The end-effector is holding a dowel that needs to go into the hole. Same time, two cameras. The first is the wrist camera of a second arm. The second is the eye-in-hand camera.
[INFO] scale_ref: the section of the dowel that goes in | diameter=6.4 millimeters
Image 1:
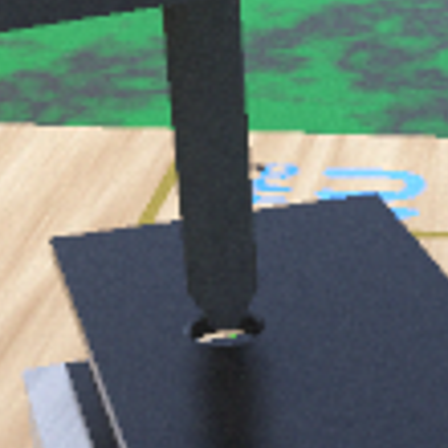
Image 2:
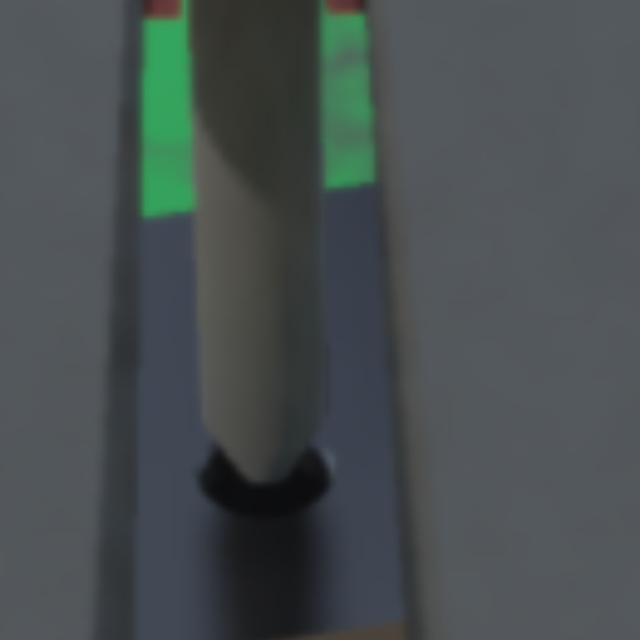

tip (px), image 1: (225, 325)
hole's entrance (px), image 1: (225, 327)
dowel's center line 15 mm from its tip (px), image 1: (213, 171)
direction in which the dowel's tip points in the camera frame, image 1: [0.00, 0.87, 0.49]
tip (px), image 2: (265, 468)
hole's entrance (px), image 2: (265, 470)
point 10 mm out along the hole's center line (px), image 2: (261, 315)
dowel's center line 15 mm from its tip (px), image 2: (259, 232)
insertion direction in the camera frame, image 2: [0.02, 0.87, 0.49]
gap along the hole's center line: 0.2 mm
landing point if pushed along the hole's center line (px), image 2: (265, 470)
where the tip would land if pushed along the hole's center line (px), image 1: (225, 326)
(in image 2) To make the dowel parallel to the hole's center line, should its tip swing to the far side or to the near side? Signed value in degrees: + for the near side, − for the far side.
0
